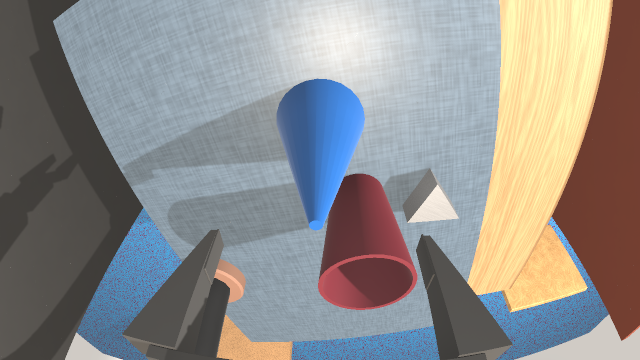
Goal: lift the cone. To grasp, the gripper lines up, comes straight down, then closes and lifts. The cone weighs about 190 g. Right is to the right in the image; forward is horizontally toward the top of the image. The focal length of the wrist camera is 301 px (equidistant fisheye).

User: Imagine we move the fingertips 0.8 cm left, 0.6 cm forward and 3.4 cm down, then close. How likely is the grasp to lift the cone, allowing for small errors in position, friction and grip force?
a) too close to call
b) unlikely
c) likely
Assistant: a
